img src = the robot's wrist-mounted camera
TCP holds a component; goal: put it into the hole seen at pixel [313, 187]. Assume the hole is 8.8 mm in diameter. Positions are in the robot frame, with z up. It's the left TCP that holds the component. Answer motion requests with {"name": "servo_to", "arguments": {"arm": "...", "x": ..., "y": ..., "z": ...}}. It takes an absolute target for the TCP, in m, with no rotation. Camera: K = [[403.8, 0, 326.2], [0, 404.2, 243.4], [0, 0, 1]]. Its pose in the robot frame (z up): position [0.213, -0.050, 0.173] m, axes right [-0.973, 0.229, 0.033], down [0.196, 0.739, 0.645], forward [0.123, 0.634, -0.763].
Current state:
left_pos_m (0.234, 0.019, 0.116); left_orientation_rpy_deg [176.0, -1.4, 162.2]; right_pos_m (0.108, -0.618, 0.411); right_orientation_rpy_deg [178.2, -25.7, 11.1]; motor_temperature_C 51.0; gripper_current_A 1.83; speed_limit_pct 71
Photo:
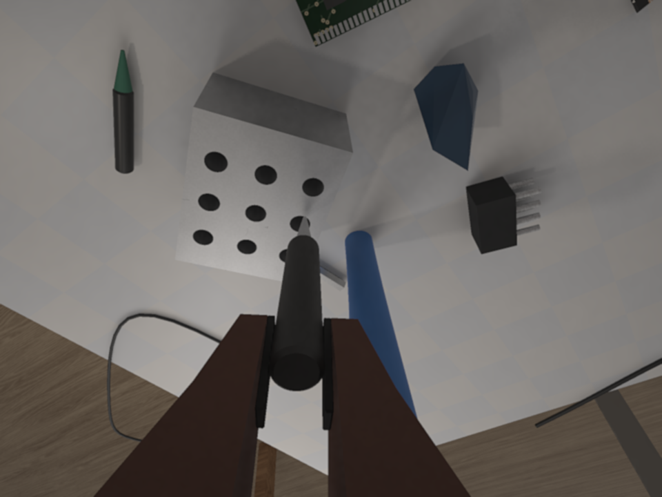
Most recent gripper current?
1.83 A
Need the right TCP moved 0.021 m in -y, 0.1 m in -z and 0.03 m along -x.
{"name": "servo_to", "arguments": {"arm": "right", "x": 0.078, "y": -0.639, "z": 0.311}}
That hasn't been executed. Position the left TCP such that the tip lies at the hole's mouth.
{"name": "servo_to", "arguments": {"arm": "left", "x": 0.227, "y": 0.006, "z": 0.115}}
